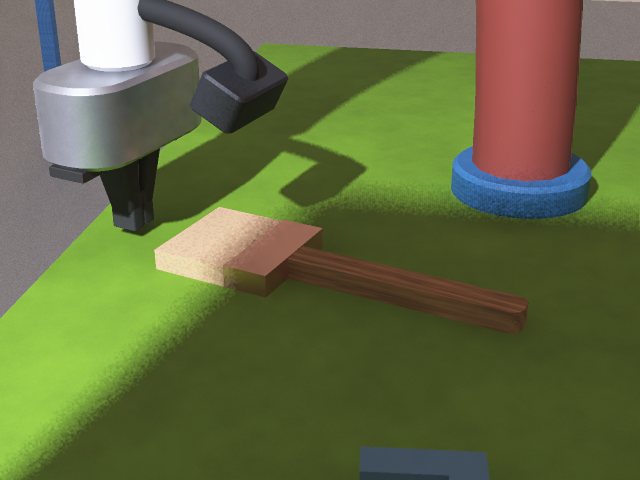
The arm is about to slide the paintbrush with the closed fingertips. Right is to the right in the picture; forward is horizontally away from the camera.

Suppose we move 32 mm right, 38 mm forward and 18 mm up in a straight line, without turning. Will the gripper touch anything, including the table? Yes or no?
No
